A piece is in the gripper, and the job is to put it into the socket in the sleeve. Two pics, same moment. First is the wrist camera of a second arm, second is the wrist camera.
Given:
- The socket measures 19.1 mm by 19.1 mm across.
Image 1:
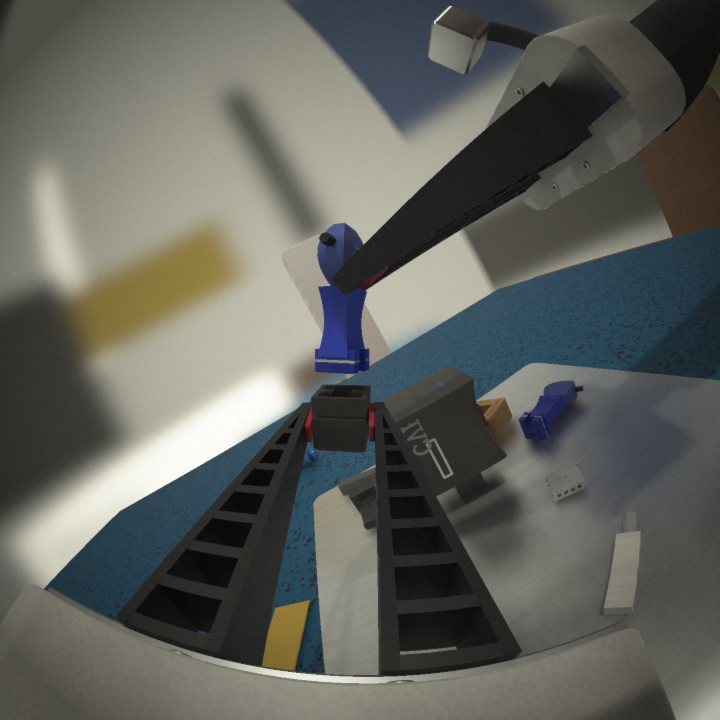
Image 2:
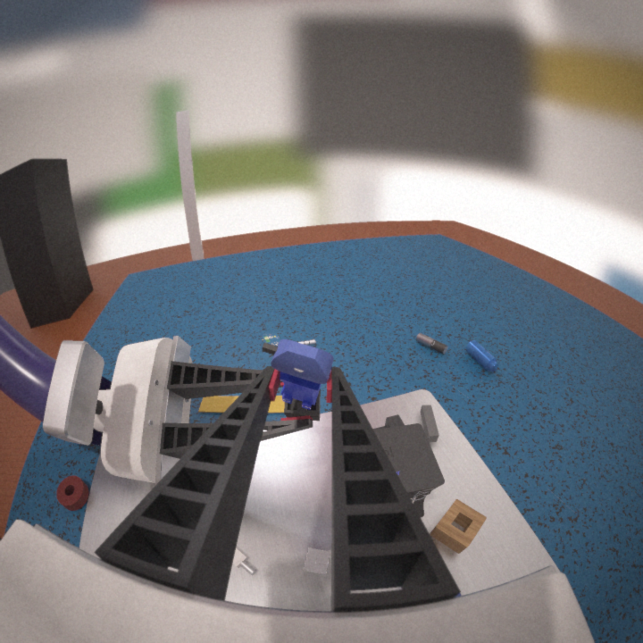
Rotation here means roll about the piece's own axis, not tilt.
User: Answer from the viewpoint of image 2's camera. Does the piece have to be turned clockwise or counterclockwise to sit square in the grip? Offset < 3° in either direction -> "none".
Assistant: Counterclockwise
